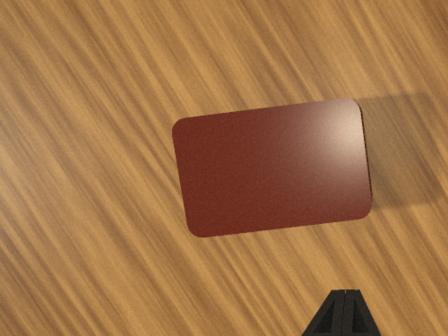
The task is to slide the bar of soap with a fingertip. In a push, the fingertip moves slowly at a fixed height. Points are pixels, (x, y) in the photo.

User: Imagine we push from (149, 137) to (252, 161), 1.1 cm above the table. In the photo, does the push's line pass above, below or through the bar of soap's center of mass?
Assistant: Through it

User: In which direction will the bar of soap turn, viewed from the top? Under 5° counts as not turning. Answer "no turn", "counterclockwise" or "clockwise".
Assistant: no turn
